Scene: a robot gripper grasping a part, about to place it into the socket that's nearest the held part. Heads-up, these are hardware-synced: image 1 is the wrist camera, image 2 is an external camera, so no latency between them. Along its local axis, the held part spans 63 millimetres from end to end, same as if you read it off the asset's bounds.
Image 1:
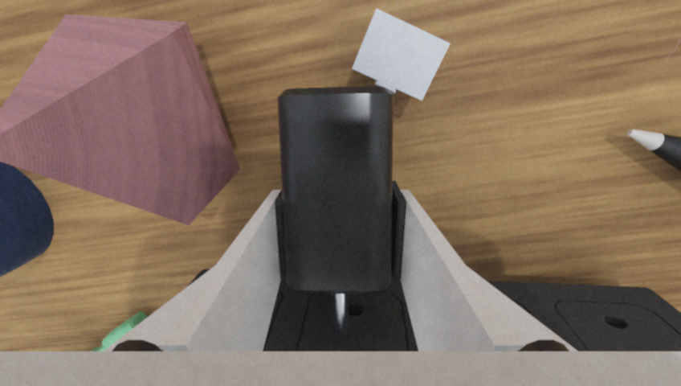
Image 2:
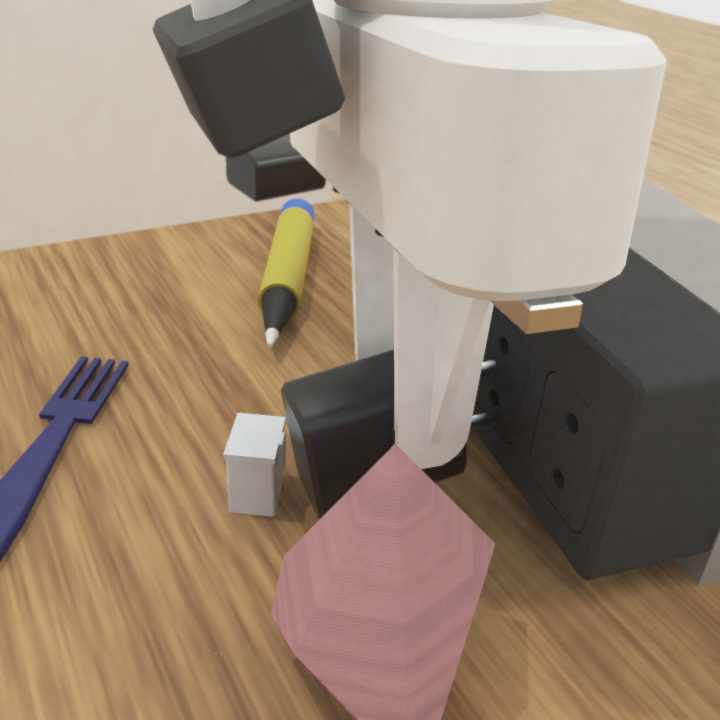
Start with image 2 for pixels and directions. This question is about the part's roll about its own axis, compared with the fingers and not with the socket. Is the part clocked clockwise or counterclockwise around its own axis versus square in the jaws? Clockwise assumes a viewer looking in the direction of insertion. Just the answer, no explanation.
clockwise
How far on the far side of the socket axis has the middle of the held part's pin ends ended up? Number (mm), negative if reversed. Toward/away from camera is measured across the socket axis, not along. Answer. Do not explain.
0
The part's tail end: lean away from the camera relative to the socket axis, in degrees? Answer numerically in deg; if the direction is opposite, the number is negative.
5
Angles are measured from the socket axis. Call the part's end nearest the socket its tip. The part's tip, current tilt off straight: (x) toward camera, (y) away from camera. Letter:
x
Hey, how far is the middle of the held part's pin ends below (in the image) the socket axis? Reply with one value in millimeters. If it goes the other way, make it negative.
5
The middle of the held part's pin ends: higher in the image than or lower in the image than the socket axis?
lower
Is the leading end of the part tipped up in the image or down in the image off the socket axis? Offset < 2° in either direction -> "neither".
up
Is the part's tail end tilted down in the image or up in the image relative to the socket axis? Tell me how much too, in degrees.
9° down
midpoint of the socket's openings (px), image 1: (353, 330)
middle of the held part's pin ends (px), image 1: (343, 315)
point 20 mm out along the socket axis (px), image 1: (354, 270)
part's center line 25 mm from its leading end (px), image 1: (341, 234)
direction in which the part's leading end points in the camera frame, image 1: [0.02, 0.98, 0.20]
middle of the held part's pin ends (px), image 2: (495, 390)
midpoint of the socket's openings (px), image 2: (498, 373)
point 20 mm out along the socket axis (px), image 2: (438, 382)
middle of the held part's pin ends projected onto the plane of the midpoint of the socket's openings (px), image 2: (501, 389)
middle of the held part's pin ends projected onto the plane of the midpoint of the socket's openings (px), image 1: (343, 320)
